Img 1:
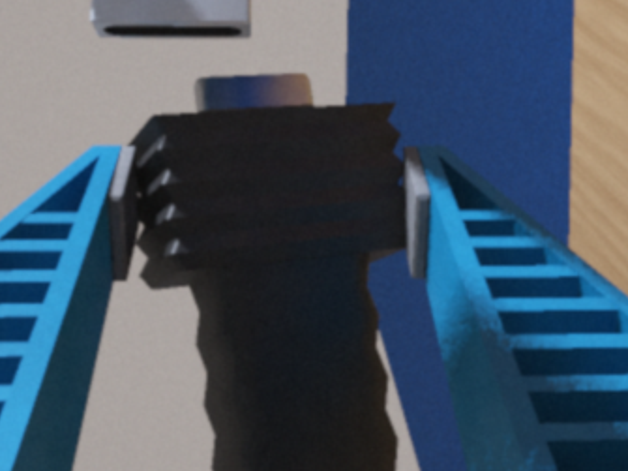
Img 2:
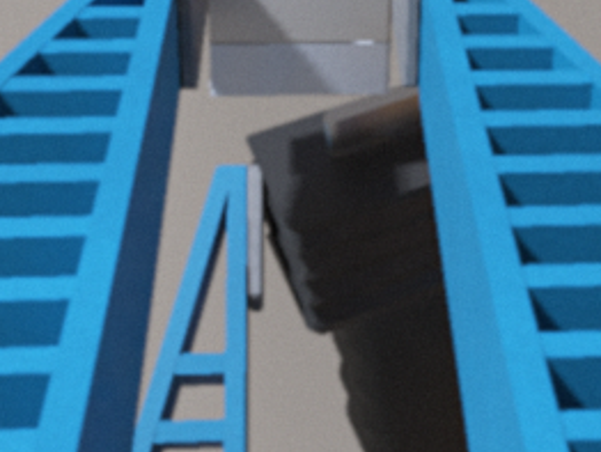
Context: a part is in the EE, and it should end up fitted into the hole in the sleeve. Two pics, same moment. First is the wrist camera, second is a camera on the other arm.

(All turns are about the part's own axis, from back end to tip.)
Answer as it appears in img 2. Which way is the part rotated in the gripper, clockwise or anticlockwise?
anticlockwise

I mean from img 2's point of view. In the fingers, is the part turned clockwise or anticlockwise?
anticlockwise

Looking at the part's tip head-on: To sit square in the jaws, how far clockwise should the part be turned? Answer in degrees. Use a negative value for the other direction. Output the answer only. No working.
18
